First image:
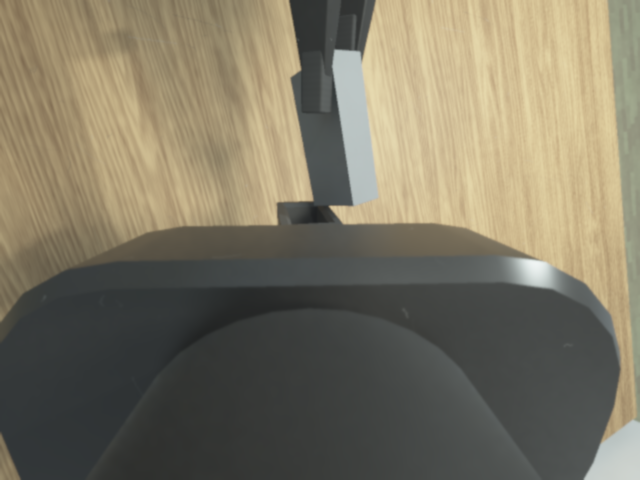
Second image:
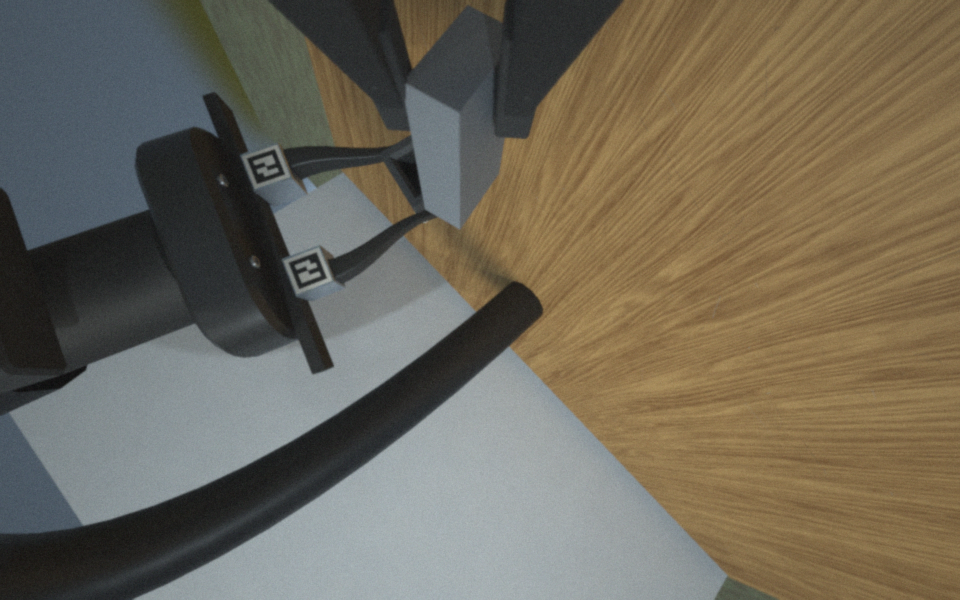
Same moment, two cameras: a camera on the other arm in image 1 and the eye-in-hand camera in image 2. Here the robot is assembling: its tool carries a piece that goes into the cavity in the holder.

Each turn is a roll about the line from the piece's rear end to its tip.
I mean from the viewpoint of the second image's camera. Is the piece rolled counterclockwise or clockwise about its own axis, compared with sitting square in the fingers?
Clockwise
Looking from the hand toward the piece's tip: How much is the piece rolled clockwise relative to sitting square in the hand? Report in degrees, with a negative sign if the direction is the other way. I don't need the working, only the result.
+28
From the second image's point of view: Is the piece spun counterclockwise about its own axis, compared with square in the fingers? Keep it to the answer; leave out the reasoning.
No
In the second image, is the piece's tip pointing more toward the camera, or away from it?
Away
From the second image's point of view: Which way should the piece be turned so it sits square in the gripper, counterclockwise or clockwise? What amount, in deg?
Counterclockwise, 28°
